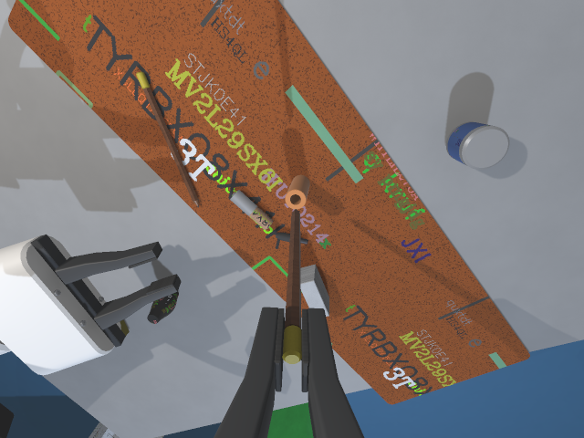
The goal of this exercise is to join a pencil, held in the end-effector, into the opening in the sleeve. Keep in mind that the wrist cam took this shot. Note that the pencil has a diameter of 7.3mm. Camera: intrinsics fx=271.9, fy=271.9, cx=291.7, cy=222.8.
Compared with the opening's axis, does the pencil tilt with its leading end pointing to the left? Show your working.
Leading end at [296, 209]
50 mm back along its center line: [295, 240]
If it were straight, that would be at [287, 238]
The difference has a component of 8.3 px to the right
At about 1.52 px/mm, that's 8.3 / 1.52 = 5.5 mm
Its rear end leans asin(5.5 / 50) = 6° that way, so its leading end points to the left
Final answer: yes
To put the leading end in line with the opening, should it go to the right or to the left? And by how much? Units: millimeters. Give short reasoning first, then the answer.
Leading end at [296, 209], opening at [295, 199]
Gap along the axis ≈ 17.4 mm
Pushed straight in, it lands at [298, 201]
Its miss has a component of 3.3 px to the right
Scale that way ≈ 1.14 px/mm
Offset = 3.3 / 1.14 = 2.9 mm
Final answer: 2.9 mm left
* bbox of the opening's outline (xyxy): [290, 194, 301, 204]
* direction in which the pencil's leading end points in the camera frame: [0.02, -0.45, 0.89]
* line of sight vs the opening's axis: 22 degrees
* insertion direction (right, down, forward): [0.13, -0.43, 0.89]
